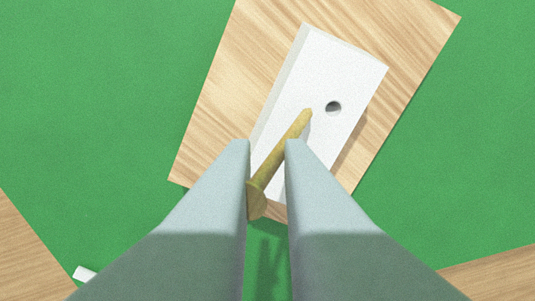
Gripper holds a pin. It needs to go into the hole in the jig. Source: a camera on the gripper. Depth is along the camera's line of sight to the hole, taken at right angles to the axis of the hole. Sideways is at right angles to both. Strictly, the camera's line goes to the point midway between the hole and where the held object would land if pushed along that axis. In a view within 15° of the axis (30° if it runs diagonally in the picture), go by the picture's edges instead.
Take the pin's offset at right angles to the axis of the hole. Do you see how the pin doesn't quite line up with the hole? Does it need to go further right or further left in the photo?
It needs to go further right.

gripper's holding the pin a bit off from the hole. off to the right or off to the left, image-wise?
to the left

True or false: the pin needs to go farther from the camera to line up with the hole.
True

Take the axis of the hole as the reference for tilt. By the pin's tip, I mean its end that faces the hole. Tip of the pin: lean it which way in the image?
Left

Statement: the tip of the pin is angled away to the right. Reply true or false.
true

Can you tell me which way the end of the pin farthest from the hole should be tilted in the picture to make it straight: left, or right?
Right
